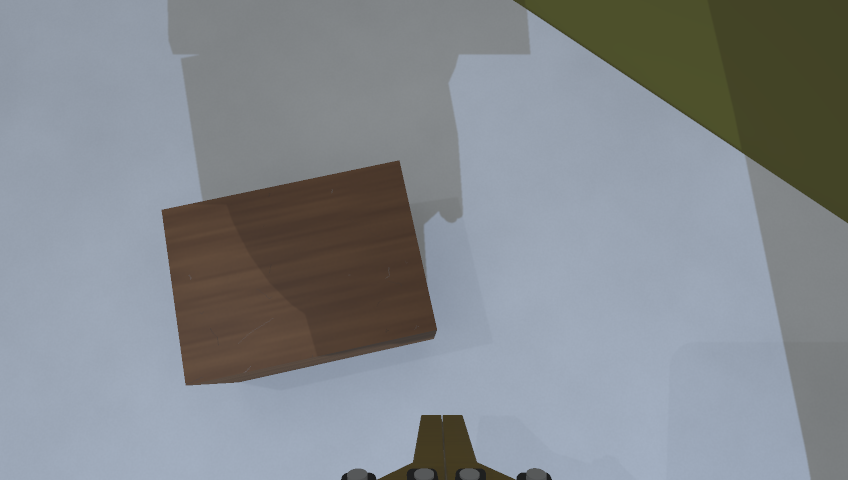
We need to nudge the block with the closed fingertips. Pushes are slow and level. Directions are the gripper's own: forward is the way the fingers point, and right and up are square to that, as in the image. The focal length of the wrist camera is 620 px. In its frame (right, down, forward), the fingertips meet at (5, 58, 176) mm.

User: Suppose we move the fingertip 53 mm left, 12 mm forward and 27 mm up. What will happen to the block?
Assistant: It slides, and turns clockwise by about 20° (seen from above).

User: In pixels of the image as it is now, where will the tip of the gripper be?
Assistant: (261, 338)

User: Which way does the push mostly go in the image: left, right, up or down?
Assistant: left

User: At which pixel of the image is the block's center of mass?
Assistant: (312, 281)

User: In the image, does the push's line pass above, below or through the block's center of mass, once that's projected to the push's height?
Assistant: Below it
